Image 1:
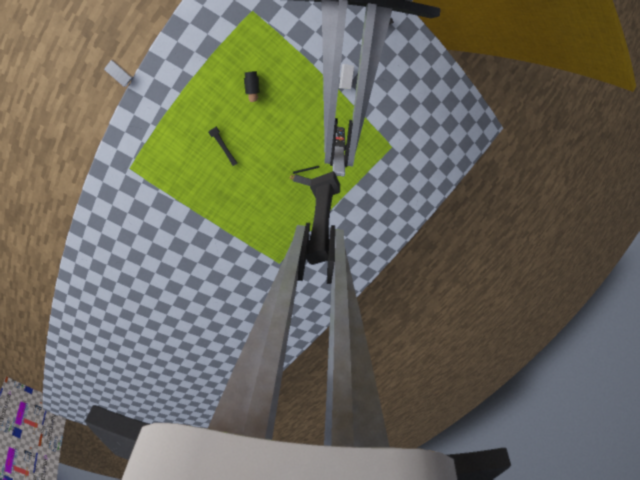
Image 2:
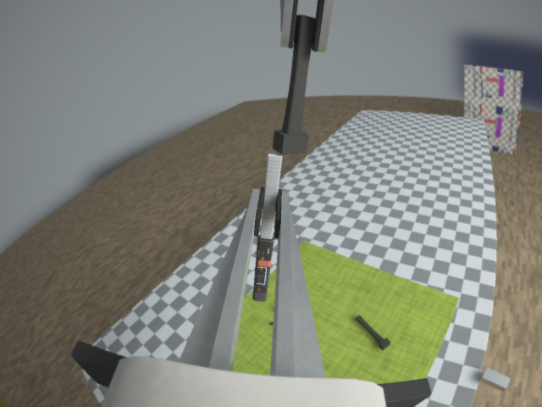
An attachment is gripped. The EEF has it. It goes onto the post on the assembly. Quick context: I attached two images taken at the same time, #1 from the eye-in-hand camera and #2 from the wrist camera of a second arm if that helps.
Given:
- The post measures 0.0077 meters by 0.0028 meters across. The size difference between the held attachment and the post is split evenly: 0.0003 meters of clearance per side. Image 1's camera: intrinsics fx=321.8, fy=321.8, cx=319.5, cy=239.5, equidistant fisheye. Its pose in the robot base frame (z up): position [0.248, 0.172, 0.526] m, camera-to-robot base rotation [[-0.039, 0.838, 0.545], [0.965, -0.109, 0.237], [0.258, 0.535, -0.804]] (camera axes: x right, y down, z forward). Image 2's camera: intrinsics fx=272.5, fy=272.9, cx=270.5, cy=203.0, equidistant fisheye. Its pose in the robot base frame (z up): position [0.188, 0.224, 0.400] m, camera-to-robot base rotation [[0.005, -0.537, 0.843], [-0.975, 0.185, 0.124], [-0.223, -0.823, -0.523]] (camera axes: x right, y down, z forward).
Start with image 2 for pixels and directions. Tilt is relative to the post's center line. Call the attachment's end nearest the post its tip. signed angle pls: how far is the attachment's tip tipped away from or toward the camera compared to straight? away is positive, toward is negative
-5.0°

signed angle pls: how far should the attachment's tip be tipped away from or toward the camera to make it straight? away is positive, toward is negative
+5.0°

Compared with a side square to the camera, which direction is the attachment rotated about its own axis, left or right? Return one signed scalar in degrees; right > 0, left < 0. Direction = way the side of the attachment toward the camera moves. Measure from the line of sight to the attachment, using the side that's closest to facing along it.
+32.0

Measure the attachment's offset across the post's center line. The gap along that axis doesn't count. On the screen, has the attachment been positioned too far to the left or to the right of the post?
It has been positioned too far to the right.

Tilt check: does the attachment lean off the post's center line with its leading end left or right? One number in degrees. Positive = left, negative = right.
+0.1

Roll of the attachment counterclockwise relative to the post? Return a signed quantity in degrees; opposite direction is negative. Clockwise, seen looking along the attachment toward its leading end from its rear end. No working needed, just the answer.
+29.0

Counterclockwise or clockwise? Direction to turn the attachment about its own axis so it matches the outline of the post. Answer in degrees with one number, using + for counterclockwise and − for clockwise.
-29.0

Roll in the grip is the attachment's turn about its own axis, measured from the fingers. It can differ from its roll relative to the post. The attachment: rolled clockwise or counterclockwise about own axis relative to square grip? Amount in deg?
29.0 degrees counterclockwise

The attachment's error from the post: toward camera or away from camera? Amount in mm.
Away from camera, 6.0 mm.

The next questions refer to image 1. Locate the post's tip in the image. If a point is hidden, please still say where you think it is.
[338, 174]

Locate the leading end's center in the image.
[326, 181]

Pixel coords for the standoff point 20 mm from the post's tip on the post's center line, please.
[338, 187]

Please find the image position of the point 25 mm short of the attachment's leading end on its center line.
[323, 202]

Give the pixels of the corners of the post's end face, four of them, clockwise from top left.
[333, 172], [344, 173], [343, 176], [333, 174]

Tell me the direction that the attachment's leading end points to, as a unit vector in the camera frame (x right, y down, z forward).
[0.07, -0.62, 0.78]

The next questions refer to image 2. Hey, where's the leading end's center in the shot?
[289, 150]

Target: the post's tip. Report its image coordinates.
[275, 154]

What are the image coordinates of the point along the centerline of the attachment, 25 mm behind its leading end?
[295, 105]

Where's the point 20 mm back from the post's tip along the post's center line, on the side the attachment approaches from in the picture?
[279, 118]

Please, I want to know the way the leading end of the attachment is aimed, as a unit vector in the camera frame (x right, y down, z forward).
[-0.10, 0.89, 0.45]

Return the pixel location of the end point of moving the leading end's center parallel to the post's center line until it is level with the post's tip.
[289, 152]

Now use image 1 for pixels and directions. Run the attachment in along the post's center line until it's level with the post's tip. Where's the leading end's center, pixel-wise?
[326, 181]
